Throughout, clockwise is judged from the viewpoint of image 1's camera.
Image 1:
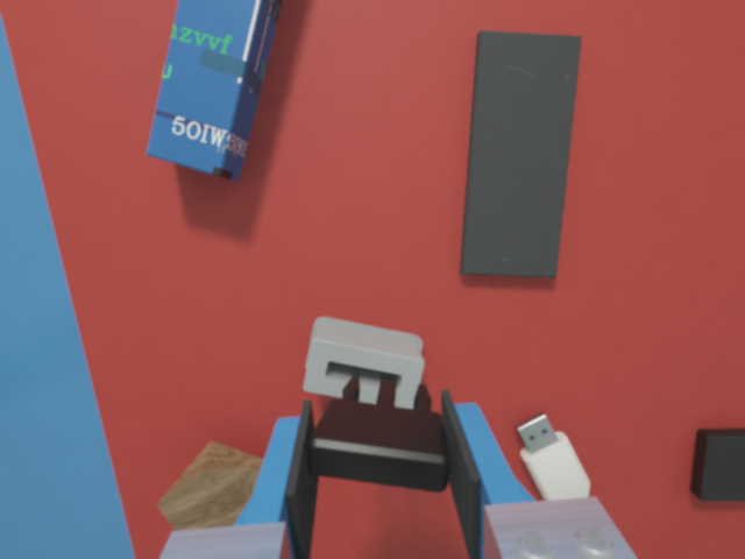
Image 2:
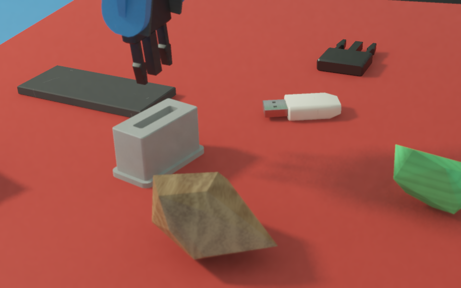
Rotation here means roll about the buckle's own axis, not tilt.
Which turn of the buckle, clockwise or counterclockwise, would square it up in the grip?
Counterclockwise
